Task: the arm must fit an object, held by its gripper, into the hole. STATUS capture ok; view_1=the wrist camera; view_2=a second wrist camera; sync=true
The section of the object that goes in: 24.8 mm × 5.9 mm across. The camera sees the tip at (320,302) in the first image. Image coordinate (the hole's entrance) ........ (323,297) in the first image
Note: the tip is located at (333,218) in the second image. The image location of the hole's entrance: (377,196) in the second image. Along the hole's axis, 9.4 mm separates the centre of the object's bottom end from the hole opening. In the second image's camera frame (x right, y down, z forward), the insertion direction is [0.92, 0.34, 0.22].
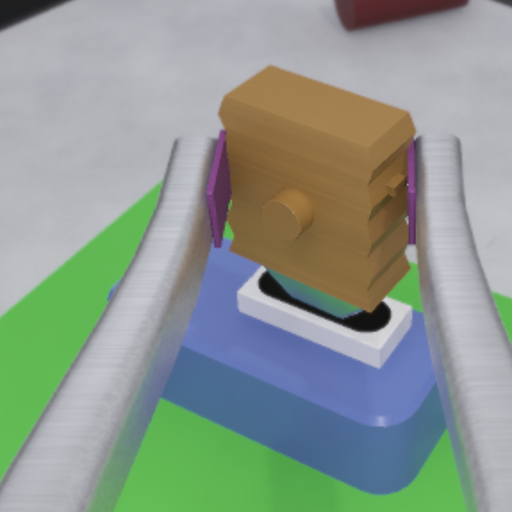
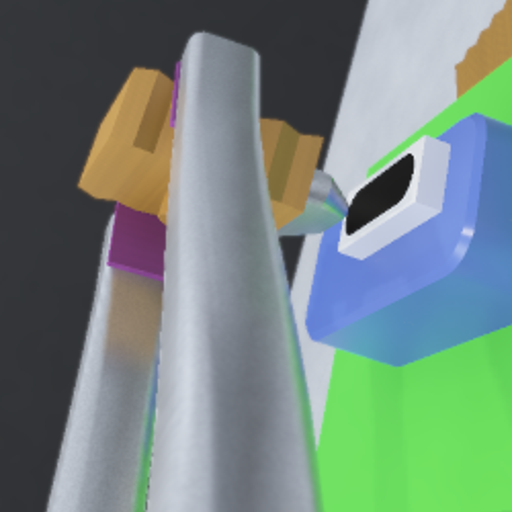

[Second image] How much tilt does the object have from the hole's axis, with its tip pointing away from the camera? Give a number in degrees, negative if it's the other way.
-1
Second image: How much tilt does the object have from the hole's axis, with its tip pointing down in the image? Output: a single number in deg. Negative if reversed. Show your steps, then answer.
Tip at (333,218)
30 mm back along its center line: (170,155)
If it were straight, that would be at (168,161)
The difference has a component of 6.3 px up in the image
At about 6.12 px/mm, that's 6.3 / 6.12 = 1.0 mm
Its rear end leans asin(1.0 / 30) = 2° that way, so its tip points down in the image
So: 2
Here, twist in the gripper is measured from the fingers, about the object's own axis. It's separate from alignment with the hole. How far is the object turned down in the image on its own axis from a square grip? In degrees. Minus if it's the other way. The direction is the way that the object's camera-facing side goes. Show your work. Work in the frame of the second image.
Across its tip, its midline runs from (331,226) to (335,210)
Square in the fingers, that would run from (333,224) to (333,212)
So it's rolled about 31° down in the image
So: 31
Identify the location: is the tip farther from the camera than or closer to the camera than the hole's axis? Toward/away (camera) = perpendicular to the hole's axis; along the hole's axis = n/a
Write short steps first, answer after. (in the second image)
The second image: tip at (333,218), hole at (377,196)
The first image: tip at (320,302), hole at (323,297)
Let g be the gap along the axis, d the offset away from the second image's camera, and s the offset downward in the second image
s ≈ 6.3 mm
In the second image it looks 5.8 mm out along the axis: 0.94 g + 0.34 d - 0.01 s = 5.8
In the first image it looks -0.7 mm across the axis (right is positive): -0.53 d - 0.85 s = -0.7
Solving: g = 9.4 mm, d = -8.8 mm
So: Closer
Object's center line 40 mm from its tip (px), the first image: (316,111)
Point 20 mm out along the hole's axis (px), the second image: (276,160)
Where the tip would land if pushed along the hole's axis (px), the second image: (382,235)
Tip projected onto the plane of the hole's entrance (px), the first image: (321,339)
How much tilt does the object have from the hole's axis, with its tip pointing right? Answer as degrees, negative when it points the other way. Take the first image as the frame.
-1
